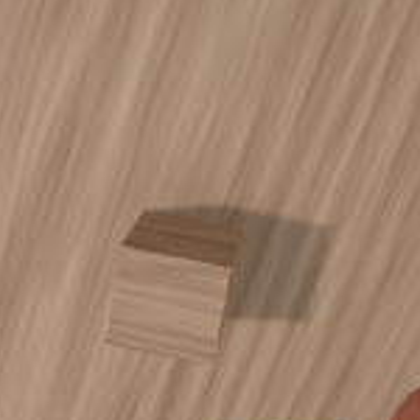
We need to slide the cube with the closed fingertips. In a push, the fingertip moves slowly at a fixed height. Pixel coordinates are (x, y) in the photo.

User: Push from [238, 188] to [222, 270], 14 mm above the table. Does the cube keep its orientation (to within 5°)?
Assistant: No.
